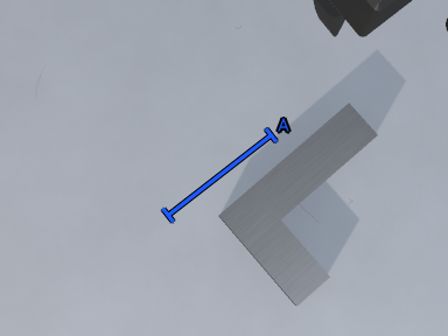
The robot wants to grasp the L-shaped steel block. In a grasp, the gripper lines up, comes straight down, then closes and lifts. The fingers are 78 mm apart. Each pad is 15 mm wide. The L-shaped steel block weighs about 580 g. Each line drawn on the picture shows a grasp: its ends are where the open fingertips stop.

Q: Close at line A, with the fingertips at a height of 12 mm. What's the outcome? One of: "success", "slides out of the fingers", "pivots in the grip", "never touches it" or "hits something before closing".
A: never touches it
